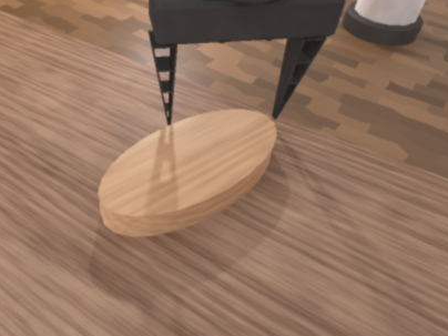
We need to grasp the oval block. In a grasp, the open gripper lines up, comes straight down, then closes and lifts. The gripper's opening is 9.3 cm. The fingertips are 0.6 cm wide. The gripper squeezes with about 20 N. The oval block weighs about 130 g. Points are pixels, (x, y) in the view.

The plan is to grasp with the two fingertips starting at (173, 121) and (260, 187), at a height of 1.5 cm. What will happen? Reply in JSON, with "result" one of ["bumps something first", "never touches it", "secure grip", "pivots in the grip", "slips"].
{"result": "secure grip"}
